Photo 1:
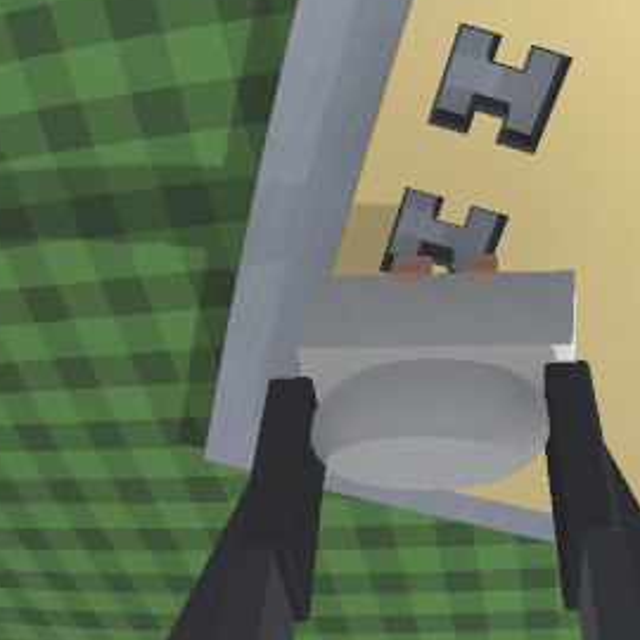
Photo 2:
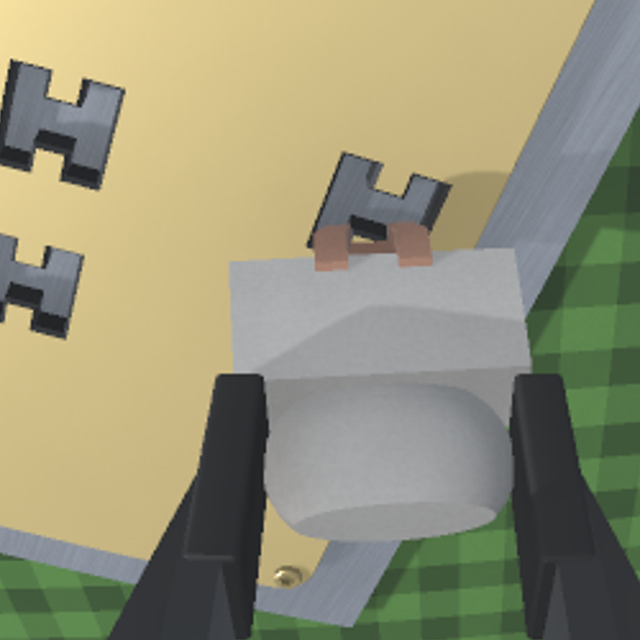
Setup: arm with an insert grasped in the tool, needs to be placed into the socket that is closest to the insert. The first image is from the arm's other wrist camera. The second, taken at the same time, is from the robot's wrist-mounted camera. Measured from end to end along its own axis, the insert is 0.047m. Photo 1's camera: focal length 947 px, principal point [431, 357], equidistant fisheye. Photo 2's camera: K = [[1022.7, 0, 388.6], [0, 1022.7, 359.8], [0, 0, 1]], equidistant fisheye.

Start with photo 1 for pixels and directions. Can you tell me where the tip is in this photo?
[450, 290]
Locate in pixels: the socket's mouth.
[442, 244]
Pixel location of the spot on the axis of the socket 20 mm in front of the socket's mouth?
[436, 313]
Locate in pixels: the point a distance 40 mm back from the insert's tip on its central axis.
[428, 429]
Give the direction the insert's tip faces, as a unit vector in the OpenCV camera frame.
[0.09, -0.51, 0.85]
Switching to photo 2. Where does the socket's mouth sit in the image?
[377, 216]
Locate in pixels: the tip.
[369, 255]
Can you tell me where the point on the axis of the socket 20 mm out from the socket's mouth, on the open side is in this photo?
[384, 285]
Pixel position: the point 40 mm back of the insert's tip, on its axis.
[390, 472]
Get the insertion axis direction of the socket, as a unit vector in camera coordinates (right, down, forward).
[-0.06, -0.62, 0.78]
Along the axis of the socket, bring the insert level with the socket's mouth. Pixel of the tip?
[366, 212]
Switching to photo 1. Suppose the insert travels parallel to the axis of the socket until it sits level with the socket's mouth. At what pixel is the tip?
[453, 247]
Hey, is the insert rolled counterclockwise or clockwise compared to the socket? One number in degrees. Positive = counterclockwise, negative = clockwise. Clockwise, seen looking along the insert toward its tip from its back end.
21
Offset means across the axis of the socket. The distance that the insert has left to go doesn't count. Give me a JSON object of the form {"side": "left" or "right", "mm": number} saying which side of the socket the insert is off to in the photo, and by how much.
{"side": "right", "mm": 2.0}
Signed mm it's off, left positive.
-2.0 mm
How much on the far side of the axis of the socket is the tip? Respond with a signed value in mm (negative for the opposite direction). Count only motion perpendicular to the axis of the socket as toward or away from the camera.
0.5
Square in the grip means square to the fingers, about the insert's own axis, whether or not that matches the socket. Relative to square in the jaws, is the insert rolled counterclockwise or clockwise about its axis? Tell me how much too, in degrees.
0°
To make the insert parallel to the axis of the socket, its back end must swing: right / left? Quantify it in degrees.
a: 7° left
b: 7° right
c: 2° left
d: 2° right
d
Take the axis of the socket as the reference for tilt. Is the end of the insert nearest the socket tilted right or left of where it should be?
right
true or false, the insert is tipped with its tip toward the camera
false
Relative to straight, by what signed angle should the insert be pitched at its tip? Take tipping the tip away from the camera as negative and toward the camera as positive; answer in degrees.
+9°
